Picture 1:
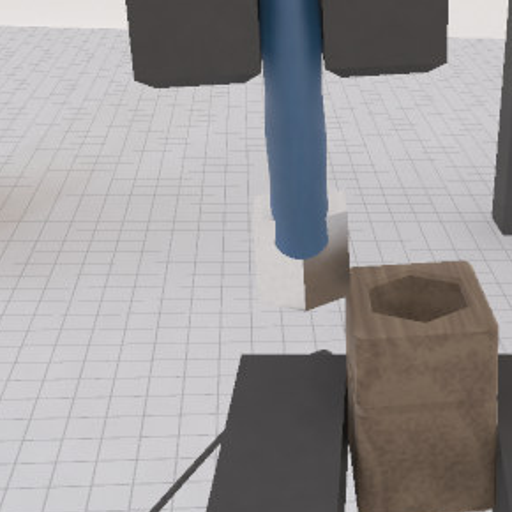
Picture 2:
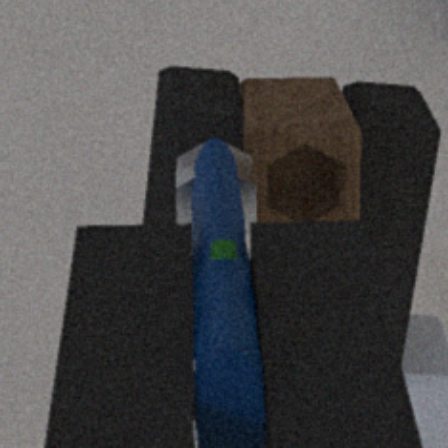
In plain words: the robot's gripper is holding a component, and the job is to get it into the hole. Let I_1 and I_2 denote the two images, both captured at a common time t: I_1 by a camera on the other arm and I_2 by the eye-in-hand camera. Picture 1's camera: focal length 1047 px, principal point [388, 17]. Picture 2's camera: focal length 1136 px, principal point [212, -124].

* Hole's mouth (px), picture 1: [417, 294]
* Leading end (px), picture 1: [303, 288]
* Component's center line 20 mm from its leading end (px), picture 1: [295, 129]
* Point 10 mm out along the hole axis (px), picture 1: [416, 215]
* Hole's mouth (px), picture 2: [305, 186]
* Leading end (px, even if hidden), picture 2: [214, 176]
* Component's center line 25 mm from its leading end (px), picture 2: [219, 258]
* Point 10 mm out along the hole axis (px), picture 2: [314, 216]
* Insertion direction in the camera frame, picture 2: [-0.05, -0.14, 0.99]
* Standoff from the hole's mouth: 0.6 mm
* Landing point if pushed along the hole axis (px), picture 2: [214, 174]
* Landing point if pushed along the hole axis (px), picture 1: [303, 292]
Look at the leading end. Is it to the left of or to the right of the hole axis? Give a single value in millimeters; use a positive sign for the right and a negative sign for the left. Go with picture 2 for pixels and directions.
-12.8
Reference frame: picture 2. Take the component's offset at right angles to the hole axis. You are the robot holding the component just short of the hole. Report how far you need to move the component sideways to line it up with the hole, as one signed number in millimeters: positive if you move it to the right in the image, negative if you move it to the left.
+12.8 mm
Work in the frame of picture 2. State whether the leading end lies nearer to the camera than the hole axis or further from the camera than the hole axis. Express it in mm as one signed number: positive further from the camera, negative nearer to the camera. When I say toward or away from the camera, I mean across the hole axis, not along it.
-4.8
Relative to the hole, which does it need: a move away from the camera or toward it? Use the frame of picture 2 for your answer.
away
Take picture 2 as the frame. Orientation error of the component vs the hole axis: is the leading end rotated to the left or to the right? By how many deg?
1° right
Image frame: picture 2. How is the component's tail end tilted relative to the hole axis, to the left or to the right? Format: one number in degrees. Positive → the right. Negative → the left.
-1
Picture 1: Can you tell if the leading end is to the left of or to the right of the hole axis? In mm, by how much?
13.6 mm left
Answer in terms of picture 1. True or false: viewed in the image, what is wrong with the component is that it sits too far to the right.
False
